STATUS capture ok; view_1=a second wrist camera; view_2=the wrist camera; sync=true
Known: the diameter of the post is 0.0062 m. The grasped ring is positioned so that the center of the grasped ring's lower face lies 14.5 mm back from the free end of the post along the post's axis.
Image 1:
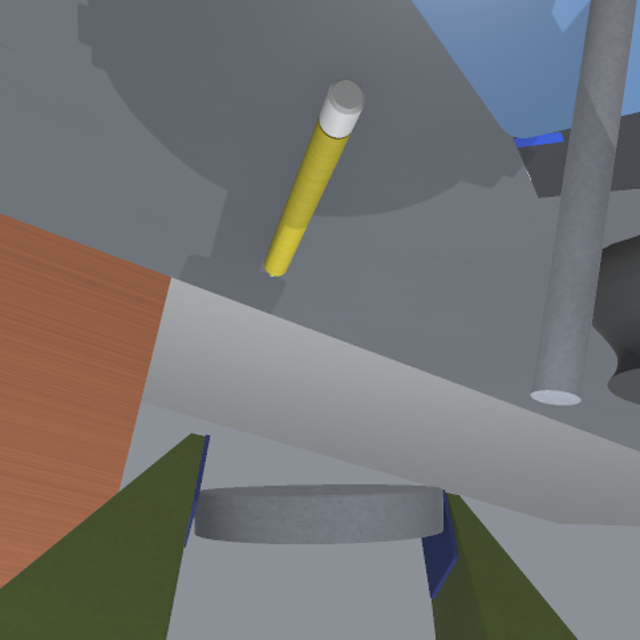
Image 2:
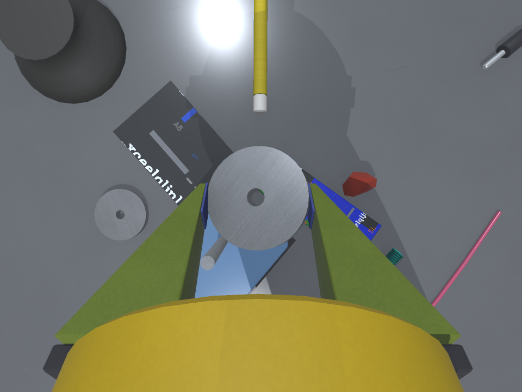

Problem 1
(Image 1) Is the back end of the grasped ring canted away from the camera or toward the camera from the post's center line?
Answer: away
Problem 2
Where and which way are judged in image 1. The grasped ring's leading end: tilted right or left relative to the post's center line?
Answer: left
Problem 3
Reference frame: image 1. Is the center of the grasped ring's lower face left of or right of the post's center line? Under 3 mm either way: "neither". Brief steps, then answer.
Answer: Leading end at [318, 489], post at [555, 397]
Gap along the axis ≈ 14.5 mm
Pushed straight on, it lands at [335, 400]
Its miss has a component of 213.4 px left
Scale that way ≈ 7.04 px/mm
Offset = 213.4 / 7.04 = 30.3 mm
Answer: left
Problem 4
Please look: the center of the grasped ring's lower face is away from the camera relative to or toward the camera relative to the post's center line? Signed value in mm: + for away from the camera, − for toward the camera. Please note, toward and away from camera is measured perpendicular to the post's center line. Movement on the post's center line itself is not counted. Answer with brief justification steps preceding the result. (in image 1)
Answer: Image 1: leading end at [318, 489], post at [555, 397]
Image 2: leading end at [259, 199], post at [207, 262]
Let g be the gap along the axis, d the offset away from image 1's camera, and s the offset to the right in image 1
s ≈ -30.3 mm
In image 1 it looks 18.1 mm out along the axis: 0.96 g + 0.29 d + 0.05 s = 18.1
In image 2 it looks 2.2 mm across the axis (right is positive): -0.81 d - 0.59 s = 2.2
Solving: g = 14.6 mm, d = 19.4 mm
Answer: 19.4
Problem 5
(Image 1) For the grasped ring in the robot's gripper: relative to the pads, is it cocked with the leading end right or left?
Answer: left
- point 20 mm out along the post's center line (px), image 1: [532, 552]
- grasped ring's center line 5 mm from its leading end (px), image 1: [318, 521]
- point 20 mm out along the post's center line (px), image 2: [198, 275]
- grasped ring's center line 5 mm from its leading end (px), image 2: [256, 197]
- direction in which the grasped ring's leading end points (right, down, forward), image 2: [0.24, 0.11, 0.97]
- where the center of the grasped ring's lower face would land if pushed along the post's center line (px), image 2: [259, 198]
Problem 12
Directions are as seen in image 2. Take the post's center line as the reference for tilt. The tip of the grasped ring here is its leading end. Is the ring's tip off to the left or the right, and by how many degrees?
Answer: The right, 14°
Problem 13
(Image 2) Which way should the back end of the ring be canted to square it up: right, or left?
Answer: It should be canted right.
